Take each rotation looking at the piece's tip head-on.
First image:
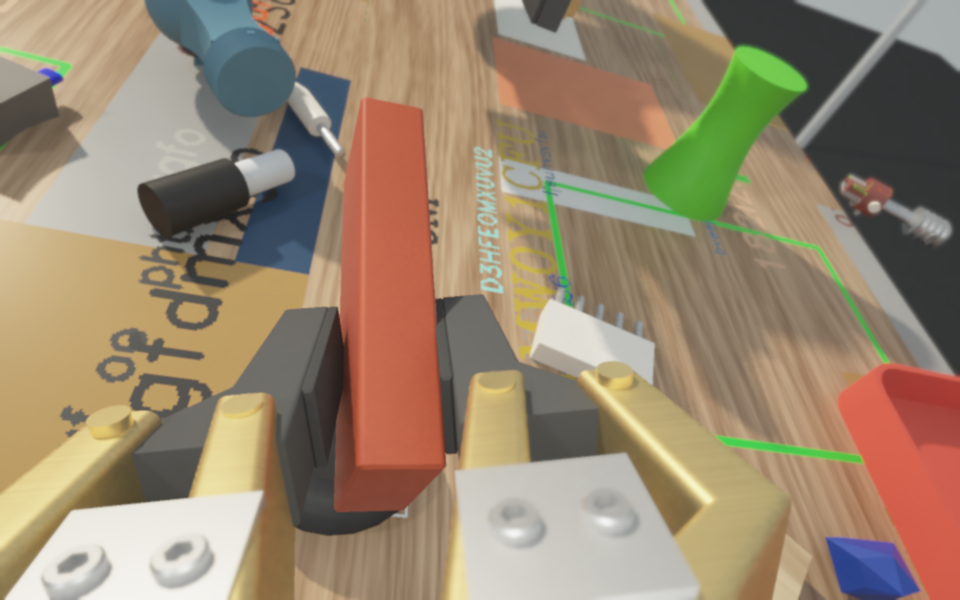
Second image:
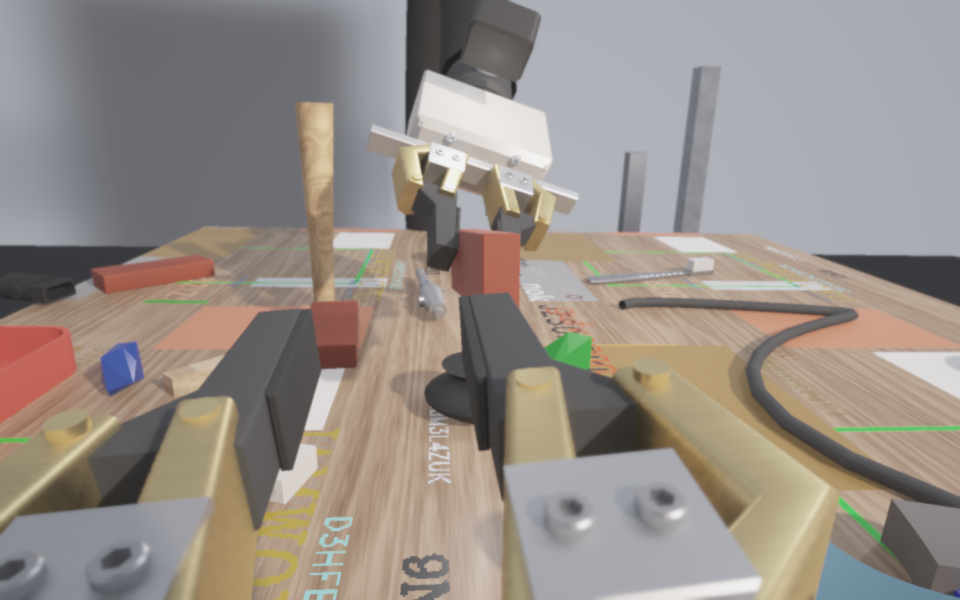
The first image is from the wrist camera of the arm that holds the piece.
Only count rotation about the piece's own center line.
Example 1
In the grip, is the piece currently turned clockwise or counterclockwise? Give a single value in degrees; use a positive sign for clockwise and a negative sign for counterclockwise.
-17
